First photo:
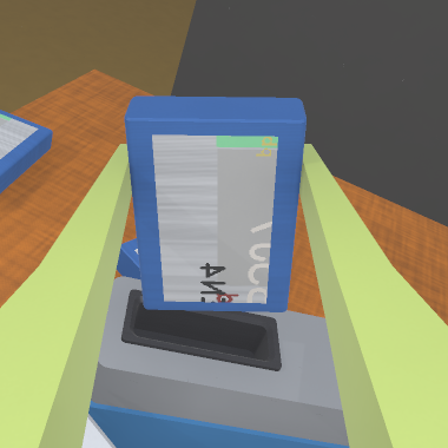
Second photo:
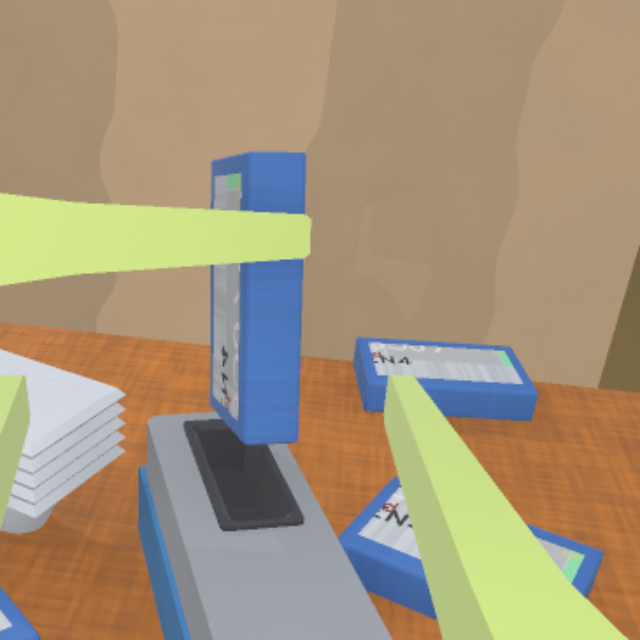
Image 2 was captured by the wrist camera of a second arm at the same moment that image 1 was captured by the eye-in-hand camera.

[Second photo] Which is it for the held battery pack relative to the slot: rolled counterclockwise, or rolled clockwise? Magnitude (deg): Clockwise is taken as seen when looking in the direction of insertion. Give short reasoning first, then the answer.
Across its bottom, its midline runs from [226, 423] to [274, 422]
Matched to the slot, that would run from [226, 424] to [274, 421]
So it's rolled about 2° clockwise
Answer: 2° clockwise
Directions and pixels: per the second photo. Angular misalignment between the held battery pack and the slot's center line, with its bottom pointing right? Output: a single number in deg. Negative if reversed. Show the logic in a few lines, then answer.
Bottom at [250, 422]
50 mm back along its center line: [253, 254]
If it were straight, that would be at [263, 264]
The difference has a component of 11.6 px left
At about 3.56 px/mm, that's 11.6 / 3.56 = 3.3 mm
Its rear end leans asin(3.3 / 50) = 4° that way, so its bottom points right
Answer: 4
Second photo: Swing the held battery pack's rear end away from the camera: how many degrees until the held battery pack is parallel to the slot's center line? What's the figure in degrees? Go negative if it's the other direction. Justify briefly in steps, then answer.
If it were straight, the held battery pack would be seen about 61° from end-on
It's seen about 77° from end-on
Its rear end leans 77 - 61 = 16° farther from the camera, so its bottom points closer to the camera
Answer: -16
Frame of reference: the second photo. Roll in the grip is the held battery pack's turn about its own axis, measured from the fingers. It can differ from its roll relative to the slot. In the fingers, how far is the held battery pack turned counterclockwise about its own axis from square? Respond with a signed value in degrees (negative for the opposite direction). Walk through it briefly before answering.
Across its bottom, its midline runs from [226, 423] to [274, 422]
Square in the fingers, that would run from [226, 424] to [274, 421]
So it's rolled about 2° clockwise
Answer: -2
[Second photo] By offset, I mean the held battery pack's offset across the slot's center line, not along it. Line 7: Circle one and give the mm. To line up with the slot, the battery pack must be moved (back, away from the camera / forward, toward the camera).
Forward, toward the camera, 0.7 mm
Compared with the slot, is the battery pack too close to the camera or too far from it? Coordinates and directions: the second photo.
Too far
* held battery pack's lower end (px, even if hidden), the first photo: [215, 295]
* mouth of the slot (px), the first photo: [204, 328]
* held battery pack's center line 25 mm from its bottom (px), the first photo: [215, 243]
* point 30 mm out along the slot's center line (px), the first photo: [227, 273]
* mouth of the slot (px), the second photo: [239, 466]
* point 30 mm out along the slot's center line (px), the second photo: [246, 380]
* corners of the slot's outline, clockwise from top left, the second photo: [196, 426], [244, 423], [288, 513], [232, 518]
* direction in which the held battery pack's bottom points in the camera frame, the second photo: [0.00, 0.97, 0.23]
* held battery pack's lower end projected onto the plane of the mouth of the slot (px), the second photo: [246, 466]
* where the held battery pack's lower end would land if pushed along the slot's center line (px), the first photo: [204, 322]
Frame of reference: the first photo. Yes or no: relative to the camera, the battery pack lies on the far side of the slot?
Yes
